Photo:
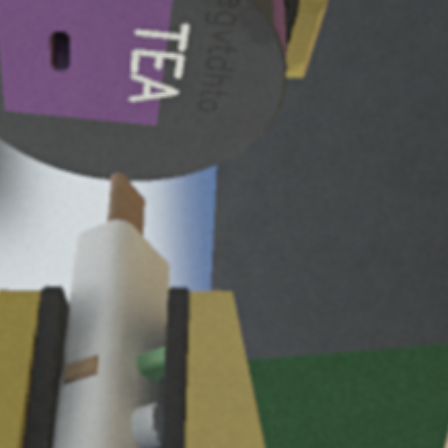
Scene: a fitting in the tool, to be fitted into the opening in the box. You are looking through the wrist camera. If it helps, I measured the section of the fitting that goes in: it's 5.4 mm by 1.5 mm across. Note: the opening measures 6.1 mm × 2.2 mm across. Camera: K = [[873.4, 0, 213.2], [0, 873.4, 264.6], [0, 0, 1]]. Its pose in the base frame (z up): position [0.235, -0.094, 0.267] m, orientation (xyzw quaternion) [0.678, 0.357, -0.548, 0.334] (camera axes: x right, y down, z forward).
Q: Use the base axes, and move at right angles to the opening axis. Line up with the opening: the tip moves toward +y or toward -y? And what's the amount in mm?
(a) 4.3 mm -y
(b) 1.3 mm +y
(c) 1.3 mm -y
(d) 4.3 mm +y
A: b
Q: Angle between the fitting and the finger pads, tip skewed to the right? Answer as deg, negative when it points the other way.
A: -1.3
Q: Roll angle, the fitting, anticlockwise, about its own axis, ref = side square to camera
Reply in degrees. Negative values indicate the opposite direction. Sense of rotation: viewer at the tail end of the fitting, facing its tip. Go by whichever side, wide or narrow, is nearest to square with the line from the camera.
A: 35.8
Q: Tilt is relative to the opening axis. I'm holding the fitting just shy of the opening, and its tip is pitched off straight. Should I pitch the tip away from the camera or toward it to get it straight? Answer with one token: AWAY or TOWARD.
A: TOWARD
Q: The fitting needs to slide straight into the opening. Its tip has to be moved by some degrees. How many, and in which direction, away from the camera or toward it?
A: 6.5 degrees, toward the camera.
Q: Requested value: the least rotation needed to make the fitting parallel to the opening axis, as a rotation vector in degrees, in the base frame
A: [1, 0, -6]
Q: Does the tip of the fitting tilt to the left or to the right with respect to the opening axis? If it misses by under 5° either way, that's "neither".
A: neither
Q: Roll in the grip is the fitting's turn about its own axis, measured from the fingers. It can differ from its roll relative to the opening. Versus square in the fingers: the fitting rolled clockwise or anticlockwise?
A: Anticlockwise
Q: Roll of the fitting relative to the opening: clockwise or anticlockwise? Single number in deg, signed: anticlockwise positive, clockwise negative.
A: 36.8
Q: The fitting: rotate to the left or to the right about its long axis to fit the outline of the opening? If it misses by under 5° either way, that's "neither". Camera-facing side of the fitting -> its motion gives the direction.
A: Right
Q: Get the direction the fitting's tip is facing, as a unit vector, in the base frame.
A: [-0.98, -0.11, -0.15]
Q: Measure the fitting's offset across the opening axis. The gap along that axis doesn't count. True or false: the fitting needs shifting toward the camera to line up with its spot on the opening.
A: True
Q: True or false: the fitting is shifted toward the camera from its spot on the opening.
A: False
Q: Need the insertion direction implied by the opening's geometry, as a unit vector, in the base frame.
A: [-0.99, 0.00, -0.15]
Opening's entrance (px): [60, 52]
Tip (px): [128, 188]
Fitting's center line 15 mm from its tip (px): [120, 306]
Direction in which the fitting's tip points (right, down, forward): [-0.01, -0.79, 0.62]
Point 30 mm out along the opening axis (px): [29, 283]
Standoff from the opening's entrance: 17.2 mm
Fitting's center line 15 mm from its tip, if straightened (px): [119, 316]
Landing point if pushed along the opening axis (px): [137, 66]
